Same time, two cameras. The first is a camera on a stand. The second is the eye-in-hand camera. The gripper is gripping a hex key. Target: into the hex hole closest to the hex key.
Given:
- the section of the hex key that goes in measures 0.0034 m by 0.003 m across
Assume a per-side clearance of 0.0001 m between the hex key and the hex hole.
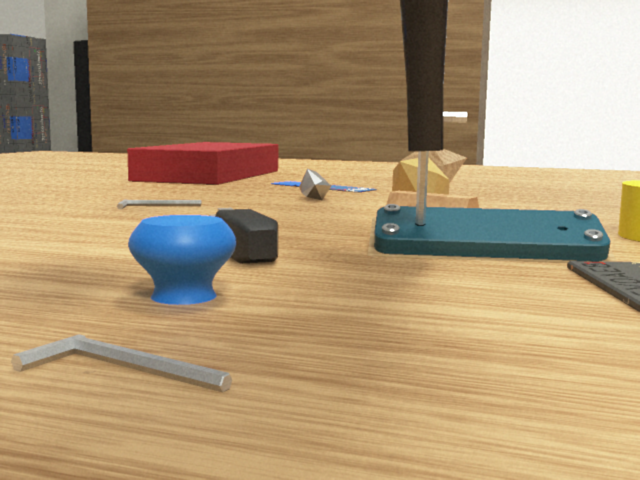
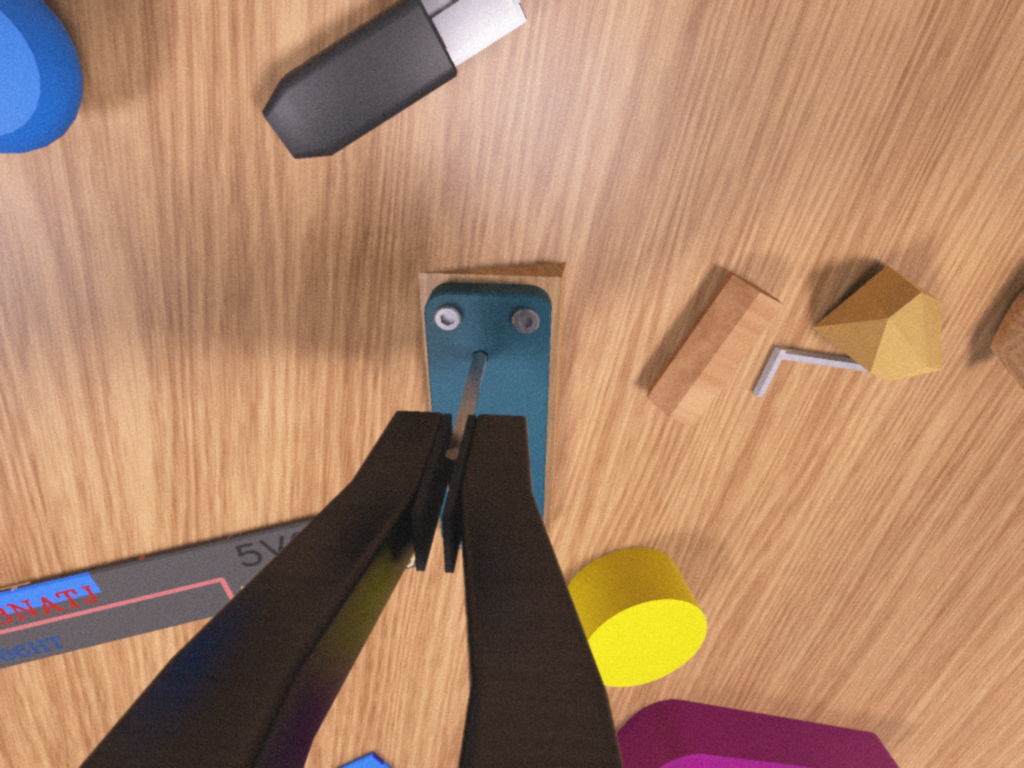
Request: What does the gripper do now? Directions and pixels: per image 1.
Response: It's lined up and straight, so guide it straight in.
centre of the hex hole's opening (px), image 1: [420, 223]
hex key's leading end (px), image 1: [420, 223]
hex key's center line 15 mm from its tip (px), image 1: [422, 183]
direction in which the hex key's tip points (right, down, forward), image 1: [0.02, 0.90, 0.43]
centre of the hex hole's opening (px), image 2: [480, 357]
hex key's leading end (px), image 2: [480, 357]
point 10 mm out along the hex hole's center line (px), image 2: [474, 379]
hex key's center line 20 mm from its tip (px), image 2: [468, 405]
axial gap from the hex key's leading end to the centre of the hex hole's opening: 0 mm
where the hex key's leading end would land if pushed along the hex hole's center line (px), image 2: [480, 357]
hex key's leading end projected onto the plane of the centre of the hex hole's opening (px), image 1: [420, 223]
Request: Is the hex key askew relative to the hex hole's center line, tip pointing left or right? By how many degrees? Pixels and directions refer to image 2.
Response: 0 degrees
